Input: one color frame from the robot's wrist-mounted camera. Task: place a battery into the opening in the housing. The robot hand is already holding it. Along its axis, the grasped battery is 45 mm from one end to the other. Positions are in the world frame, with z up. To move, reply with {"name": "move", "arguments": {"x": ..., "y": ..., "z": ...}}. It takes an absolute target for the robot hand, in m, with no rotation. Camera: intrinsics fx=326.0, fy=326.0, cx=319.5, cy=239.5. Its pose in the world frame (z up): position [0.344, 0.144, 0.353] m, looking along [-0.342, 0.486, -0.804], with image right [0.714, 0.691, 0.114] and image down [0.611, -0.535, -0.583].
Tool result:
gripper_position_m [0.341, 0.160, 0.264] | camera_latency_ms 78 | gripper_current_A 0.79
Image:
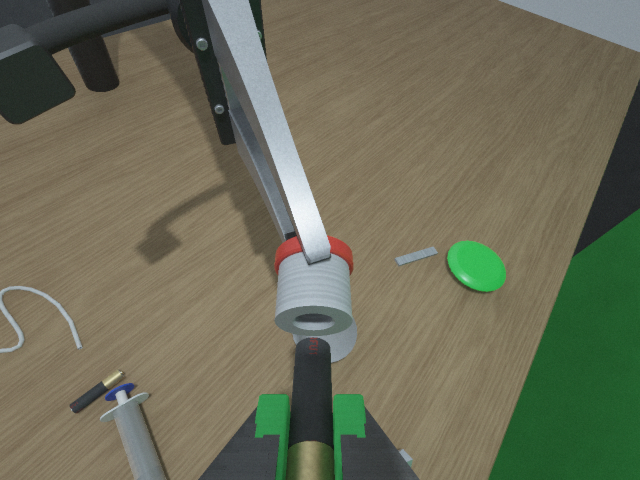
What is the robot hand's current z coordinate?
0.264
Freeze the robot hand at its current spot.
{"name": "move", "arguments": {"x": 0.341, "y": 0.160, "z": 0.264}}
